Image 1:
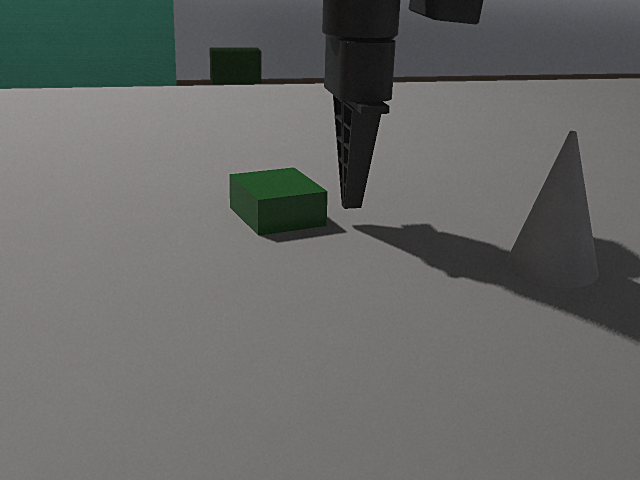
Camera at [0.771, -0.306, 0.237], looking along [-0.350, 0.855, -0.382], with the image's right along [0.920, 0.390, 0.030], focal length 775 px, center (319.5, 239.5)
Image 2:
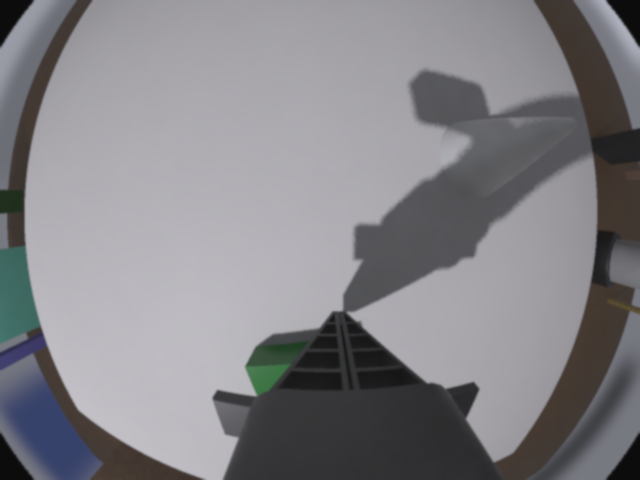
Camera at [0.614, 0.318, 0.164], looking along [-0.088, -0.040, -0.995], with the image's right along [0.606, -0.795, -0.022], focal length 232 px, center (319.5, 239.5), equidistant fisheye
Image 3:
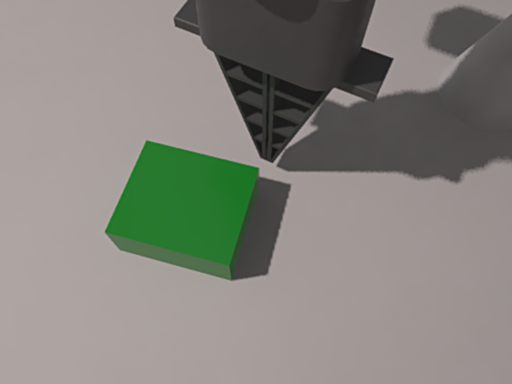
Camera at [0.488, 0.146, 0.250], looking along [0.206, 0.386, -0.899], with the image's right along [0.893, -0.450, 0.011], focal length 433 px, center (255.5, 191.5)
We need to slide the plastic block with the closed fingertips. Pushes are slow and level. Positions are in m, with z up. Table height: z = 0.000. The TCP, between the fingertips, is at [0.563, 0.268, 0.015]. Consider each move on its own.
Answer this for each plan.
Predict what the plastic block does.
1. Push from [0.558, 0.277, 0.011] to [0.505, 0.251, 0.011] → It slides, and turns clockwise by about 10° (seen from above).
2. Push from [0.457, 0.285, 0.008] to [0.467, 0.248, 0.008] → It slides, and turns counterclockwise by about 25° (seen from above).
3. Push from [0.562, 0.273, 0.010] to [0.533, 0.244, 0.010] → It slides, and turns clockwise by about 20° (seen from above).
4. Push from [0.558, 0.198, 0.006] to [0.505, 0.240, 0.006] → It slides, and turns clockwise by about 15° (seen from above).
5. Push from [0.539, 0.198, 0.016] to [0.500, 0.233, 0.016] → It slides, and turns clockwise by about 20° (seen from above).
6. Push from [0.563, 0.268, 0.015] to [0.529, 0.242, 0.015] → It slides, and turns clockwise by about 25° (seen from above).
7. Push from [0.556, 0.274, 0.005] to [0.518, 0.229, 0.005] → It slides, and turns clockwise by about 40° (seen from above).
